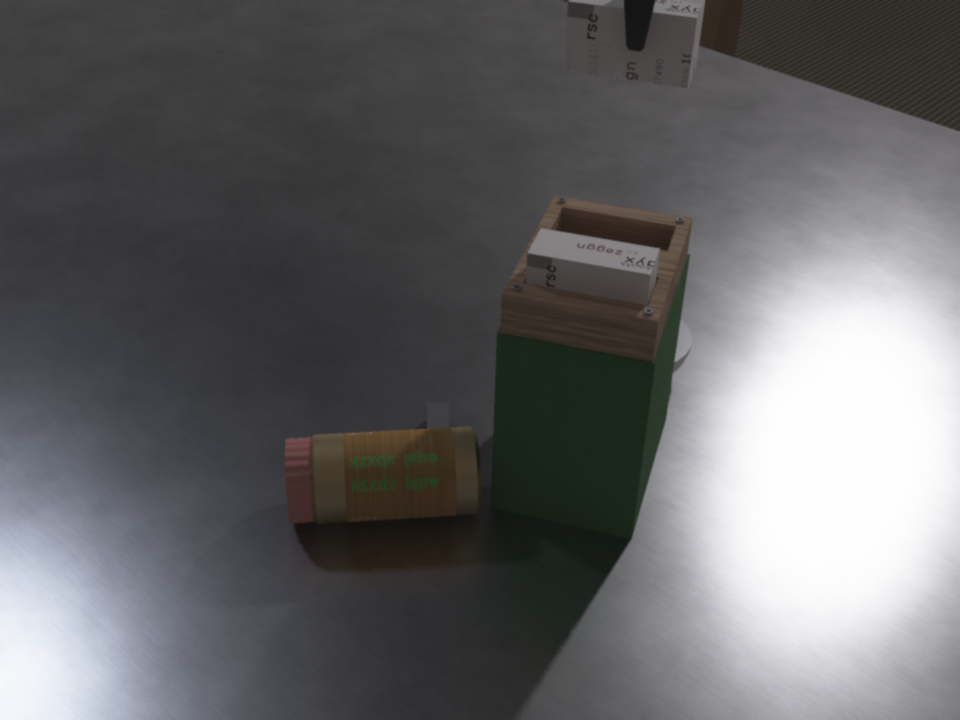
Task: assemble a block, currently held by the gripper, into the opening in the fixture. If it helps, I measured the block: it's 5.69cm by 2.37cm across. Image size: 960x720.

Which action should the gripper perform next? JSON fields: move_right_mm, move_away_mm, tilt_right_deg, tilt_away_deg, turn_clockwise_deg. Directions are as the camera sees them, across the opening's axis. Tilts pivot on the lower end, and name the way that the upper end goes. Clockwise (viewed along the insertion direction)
{"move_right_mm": -0.2, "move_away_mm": -0.2, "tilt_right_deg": 0, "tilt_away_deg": 0, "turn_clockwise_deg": 0}
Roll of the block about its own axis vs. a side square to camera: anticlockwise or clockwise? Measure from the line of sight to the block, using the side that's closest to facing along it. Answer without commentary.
clockwise
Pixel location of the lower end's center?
[629, 69]
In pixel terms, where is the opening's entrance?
[613, 228]
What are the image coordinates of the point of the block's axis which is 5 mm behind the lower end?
[631, 59]
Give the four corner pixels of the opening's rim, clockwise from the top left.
[562, 207], [676, 225], [667, 251], [549, 231]
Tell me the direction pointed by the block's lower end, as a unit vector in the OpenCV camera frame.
[-0.02, 0.80, 0.59]
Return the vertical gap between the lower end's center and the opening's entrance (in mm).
84 mm
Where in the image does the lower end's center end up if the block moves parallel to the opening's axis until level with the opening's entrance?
[613, 228]
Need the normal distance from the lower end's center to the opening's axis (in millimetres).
0 mm
